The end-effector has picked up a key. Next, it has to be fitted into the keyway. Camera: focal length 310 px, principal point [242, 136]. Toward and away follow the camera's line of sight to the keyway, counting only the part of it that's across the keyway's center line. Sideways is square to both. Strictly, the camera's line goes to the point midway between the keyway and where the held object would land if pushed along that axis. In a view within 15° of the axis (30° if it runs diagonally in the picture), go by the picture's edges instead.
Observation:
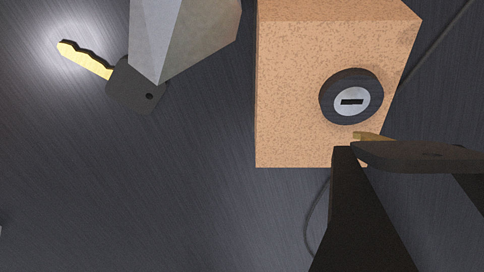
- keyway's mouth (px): [351, 101]
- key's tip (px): [356, 133]
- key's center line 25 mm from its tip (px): [387, 144]
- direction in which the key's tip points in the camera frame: [0.01, -0.14, 0.99]
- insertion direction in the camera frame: [0.01, -0.67, 0.74]
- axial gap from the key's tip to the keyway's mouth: 12 mm
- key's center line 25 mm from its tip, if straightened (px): [377, 186]
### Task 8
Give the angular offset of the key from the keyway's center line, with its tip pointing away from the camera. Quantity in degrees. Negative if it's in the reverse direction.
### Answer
30
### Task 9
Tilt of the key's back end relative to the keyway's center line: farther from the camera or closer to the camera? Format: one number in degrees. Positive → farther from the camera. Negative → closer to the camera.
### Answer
-30
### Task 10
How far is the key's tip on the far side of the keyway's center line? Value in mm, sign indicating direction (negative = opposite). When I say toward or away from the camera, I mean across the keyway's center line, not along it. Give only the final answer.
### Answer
5
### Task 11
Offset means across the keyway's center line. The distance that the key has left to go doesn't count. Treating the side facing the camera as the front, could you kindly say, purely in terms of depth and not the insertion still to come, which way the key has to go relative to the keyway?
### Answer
Toward the front
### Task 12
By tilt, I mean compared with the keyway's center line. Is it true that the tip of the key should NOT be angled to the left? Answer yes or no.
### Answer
yes
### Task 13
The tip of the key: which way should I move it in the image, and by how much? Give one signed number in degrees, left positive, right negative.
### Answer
-16°
